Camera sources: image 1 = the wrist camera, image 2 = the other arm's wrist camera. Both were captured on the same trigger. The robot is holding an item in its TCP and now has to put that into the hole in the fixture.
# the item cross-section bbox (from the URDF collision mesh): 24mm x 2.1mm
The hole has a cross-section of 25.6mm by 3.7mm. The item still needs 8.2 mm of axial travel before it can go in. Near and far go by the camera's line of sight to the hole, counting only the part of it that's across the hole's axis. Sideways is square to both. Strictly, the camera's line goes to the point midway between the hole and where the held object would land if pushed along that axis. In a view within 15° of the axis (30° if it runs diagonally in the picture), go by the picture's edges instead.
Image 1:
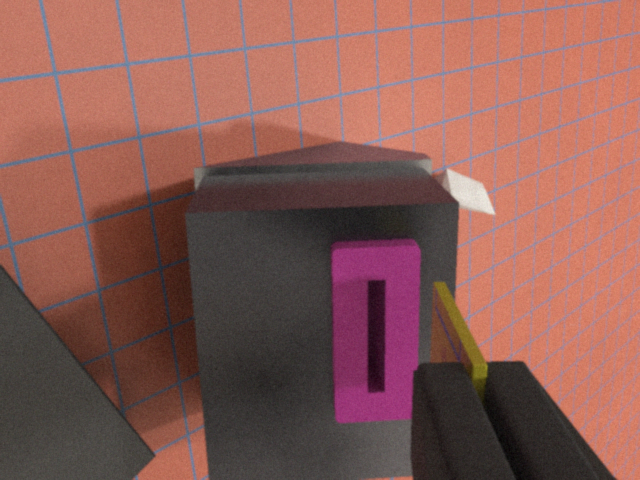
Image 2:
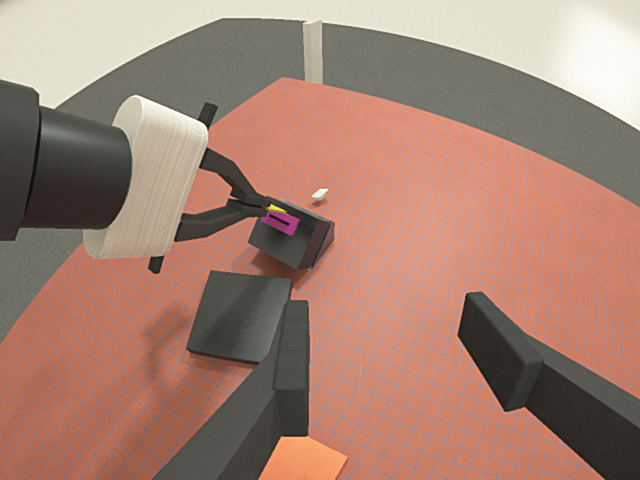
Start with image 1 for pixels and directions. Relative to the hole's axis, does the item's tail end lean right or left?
left
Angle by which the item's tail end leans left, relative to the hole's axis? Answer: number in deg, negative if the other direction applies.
3
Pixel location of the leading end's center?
(436, 339)
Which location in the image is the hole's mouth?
(376, 337)
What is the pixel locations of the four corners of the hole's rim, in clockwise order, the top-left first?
(367, 280), (385, 279), (384, 392), (367, 393)
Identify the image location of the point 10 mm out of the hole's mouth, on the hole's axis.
(383, 361)
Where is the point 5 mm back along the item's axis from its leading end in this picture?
(441, 351)
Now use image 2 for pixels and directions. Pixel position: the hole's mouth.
(278, 219)
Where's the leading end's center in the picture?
(276, 208)
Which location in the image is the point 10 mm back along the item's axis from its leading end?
(271, 207)
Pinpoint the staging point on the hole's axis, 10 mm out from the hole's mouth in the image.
(274, 218)
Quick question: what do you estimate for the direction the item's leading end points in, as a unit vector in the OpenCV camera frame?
[0.36, 0.00, 0.93]
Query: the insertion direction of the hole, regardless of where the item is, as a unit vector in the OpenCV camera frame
[0.34, 0.05, 0.94]
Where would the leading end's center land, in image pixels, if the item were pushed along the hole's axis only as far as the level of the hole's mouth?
(280, 209)
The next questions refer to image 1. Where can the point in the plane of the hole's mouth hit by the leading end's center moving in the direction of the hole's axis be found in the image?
(427, 321)
